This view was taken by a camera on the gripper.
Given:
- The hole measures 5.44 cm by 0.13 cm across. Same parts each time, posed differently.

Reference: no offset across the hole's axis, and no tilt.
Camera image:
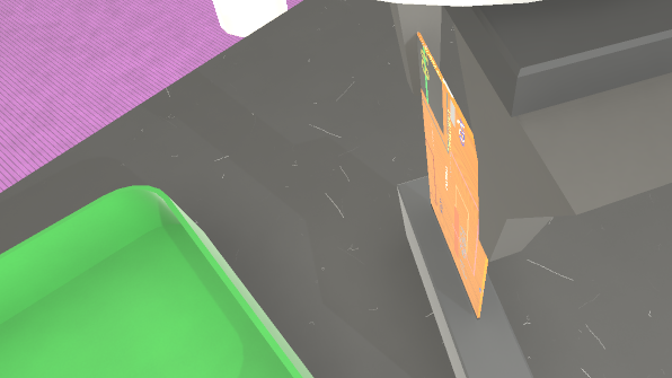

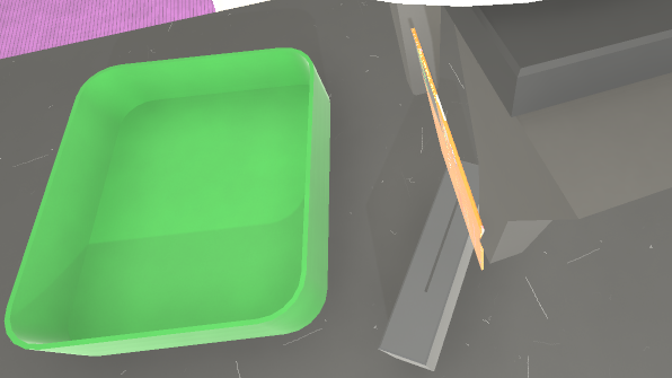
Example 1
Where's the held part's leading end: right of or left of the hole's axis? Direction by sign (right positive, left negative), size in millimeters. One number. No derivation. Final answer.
8.9

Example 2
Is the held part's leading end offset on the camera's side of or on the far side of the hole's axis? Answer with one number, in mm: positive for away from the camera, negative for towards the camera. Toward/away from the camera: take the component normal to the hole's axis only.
2.4

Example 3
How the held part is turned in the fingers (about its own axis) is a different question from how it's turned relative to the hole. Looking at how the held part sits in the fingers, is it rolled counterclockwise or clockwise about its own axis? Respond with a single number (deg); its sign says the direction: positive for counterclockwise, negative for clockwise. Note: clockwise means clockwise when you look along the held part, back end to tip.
-4.5

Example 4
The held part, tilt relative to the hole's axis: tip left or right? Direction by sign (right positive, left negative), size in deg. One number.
2.7

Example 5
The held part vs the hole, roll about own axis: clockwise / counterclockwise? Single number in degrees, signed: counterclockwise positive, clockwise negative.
35.4

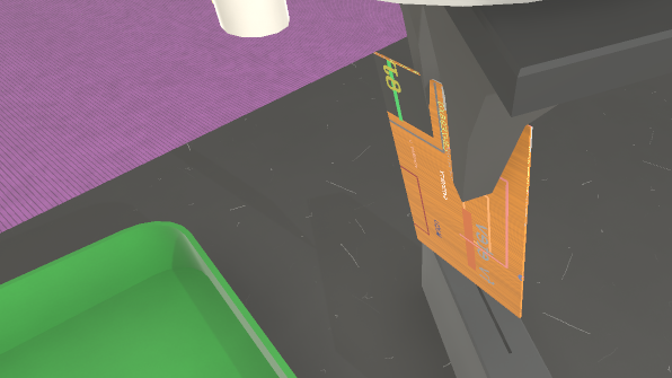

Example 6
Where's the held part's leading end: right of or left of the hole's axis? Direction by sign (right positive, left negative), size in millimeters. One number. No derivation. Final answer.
-7.4

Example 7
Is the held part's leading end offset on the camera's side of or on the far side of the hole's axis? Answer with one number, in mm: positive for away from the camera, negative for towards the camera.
-1.3

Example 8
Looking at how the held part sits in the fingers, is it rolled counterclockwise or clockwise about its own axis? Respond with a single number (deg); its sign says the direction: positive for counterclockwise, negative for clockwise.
26.1

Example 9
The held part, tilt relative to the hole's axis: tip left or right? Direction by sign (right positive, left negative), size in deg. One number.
7.5

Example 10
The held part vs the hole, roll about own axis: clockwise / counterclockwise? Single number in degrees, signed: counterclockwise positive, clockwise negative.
25.2

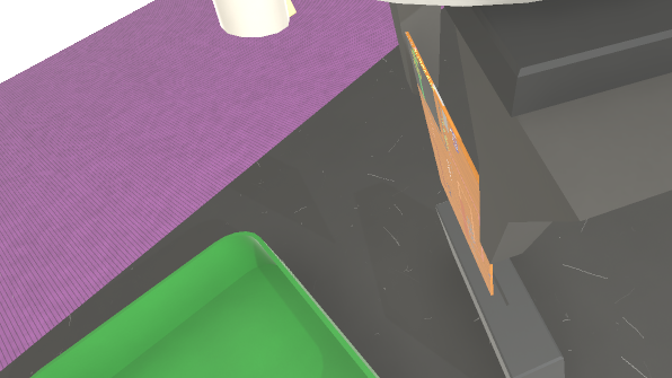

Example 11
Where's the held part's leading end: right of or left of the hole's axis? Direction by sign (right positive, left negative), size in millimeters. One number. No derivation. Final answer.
-5.2

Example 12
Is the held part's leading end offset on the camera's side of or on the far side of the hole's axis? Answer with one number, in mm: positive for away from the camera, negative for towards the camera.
-6.5

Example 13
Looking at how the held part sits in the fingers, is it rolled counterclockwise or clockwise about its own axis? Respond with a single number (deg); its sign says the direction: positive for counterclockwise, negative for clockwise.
0.8

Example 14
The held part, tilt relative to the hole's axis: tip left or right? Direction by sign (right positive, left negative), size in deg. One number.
-3.1

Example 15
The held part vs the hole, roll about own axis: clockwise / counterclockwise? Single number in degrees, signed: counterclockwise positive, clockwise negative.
0.0

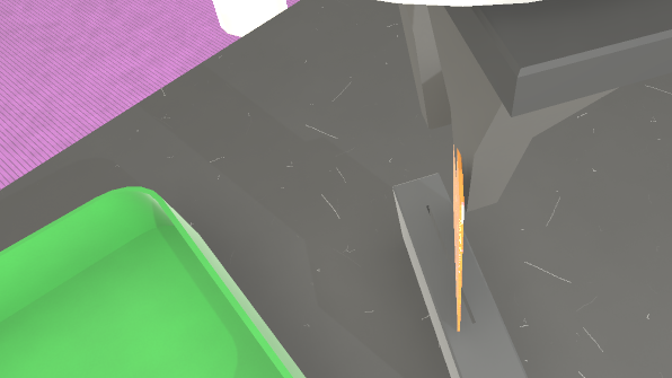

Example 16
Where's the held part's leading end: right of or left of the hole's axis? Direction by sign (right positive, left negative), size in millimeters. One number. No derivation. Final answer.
2.9

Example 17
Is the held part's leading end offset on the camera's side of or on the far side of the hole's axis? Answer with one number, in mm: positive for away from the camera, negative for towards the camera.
-1.7

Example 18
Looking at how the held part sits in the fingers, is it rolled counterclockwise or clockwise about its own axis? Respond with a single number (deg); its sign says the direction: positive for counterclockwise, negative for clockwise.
-18.7

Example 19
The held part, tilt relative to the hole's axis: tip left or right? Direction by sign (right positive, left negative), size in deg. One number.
0.0

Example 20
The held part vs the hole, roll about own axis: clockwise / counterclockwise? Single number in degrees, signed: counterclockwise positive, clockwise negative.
-18.7

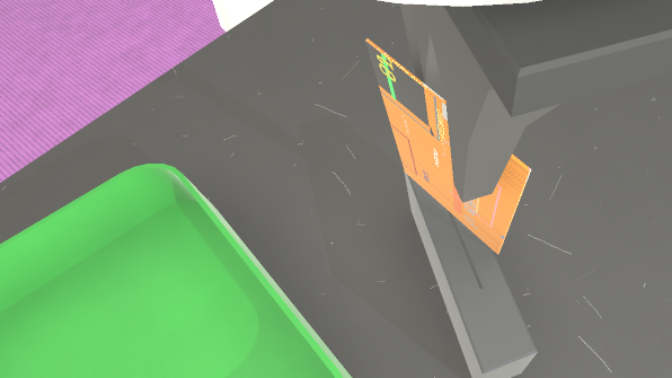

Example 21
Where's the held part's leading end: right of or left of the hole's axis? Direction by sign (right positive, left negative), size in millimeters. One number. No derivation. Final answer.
-3.0

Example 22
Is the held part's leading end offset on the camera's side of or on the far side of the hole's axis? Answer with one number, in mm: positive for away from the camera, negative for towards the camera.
6.9

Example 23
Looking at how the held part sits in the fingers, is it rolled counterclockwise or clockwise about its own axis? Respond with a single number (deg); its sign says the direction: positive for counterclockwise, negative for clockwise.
26.0

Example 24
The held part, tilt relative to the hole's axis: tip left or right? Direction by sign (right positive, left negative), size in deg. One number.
0.6

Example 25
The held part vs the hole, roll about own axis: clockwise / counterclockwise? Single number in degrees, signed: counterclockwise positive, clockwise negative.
26.6
